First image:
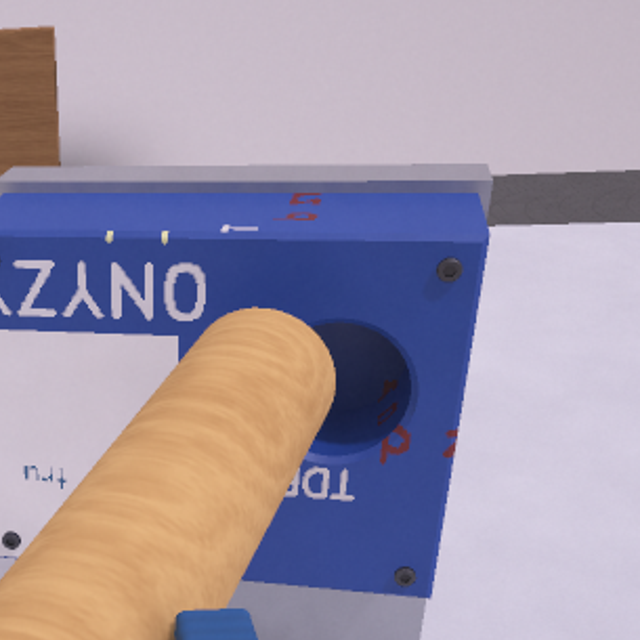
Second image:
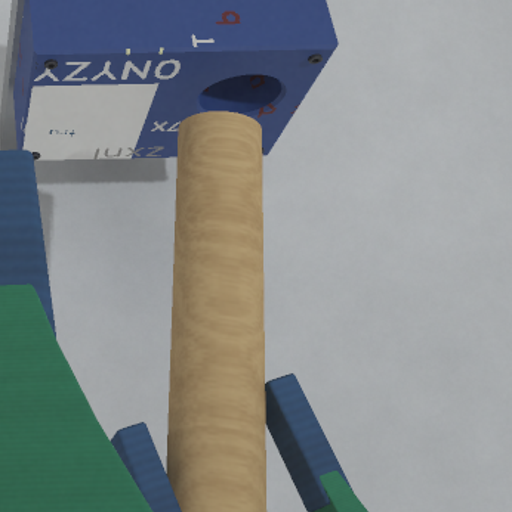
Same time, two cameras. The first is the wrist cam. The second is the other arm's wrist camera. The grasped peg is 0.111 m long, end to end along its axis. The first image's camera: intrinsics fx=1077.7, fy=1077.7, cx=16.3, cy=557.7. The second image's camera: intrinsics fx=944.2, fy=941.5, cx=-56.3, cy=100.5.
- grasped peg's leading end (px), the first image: [260, 378]
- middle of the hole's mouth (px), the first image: [334, 394]
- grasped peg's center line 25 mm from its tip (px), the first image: [216, 446]
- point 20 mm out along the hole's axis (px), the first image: [330, 441]
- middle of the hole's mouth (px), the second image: [240, 97]
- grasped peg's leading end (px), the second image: [219, 130]
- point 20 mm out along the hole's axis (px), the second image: [252, 152]
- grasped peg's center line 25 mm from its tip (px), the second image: [218, 205]
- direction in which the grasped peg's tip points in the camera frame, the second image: [0.15, -0.87, 0.47]
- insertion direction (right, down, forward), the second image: [-0.02, -0.86, 0.51]
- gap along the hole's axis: 16.9 mm
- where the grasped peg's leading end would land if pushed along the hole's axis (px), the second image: [210, 83]
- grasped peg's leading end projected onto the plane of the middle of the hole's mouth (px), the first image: [269, 342]

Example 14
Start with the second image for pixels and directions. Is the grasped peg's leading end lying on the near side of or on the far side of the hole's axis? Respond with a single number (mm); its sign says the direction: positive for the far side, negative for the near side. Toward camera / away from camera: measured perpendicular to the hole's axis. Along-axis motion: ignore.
-12.8

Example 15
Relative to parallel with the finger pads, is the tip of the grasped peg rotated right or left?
right

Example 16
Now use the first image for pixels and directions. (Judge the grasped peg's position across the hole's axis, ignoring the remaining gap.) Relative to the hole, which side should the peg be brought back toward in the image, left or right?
Right

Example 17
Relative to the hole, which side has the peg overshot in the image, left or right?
Left

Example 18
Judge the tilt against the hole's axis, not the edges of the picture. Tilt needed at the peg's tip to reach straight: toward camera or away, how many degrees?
Away, 3°

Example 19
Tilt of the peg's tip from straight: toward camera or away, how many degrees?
Toward, 3°
